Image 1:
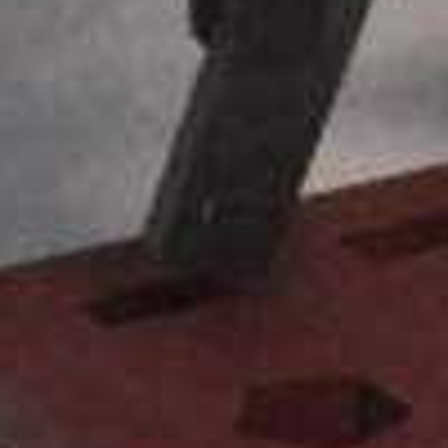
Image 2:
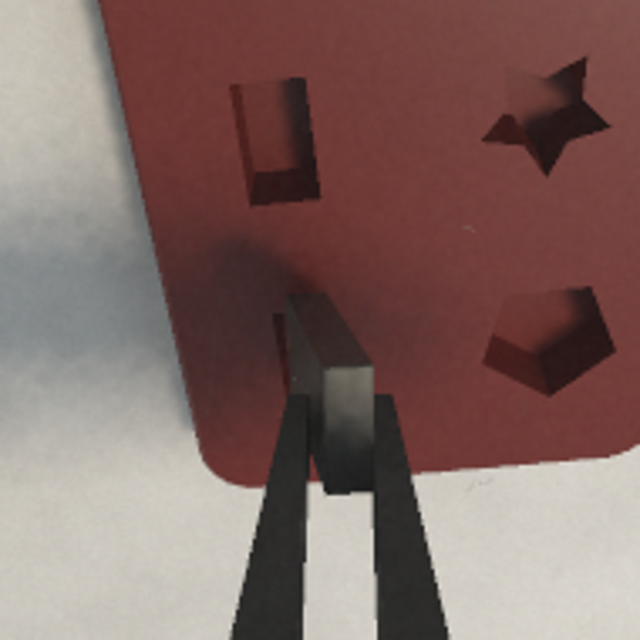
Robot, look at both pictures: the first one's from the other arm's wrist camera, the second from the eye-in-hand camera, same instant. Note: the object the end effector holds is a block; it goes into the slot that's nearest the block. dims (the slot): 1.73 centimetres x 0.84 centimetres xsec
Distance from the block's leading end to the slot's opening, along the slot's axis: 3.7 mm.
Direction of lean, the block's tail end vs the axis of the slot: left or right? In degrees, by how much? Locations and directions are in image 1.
20° right

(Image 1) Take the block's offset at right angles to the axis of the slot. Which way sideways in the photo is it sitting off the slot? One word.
right

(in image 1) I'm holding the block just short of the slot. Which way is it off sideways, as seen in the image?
Right.

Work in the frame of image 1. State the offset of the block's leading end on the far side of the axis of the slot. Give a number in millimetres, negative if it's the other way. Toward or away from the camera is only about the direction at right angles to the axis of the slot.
2.2

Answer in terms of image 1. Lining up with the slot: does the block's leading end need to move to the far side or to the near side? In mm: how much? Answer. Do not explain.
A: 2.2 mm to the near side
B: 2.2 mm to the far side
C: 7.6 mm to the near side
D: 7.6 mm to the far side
A

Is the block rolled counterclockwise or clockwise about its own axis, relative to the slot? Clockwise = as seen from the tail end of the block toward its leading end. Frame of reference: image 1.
clockwise

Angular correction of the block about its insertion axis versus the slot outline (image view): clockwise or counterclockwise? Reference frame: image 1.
counterclockwise

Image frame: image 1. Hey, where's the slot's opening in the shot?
(158, 299)

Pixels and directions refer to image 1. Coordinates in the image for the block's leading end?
(203, 259)

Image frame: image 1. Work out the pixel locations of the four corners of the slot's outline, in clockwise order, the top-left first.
(71, 303), (207, 270), (244, 295), (107, 329)

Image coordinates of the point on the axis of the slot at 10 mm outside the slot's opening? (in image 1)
(155, 216)

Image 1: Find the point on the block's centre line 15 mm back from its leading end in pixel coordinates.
(247, 140)

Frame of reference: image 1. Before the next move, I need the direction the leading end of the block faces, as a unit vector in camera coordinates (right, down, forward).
[-0.33, 0.86, 0.39]

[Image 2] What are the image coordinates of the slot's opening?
(309, 362)

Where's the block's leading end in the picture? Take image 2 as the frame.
(307, 343)

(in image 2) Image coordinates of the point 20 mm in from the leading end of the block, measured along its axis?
(326, 383)

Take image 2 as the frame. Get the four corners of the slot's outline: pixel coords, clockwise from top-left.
(271, 314), (331, 308), (344, 408), (288, 413)

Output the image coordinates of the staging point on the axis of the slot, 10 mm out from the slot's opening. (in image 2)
(308, 403)

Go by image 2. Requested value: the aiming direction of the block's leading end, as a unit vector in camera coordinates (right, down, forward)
[-0.12, -0.24, 0.96]

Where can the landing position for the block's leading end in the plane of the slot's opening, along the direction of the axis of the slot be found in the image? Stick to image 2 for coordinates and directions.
(307, 329)

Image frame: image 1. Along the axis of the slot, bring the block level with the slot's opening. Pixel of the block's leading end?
(204, 290)

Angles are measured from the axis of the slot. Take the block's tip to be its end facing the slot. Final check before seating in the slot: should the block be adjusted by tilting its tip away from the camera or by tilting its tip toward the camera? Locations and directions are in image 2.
It should be adjusted by tilting its tip 19° toward the camera.

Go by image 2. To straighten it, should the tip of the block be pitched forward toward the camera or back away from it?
The tip should be pitched forward toward the camera.
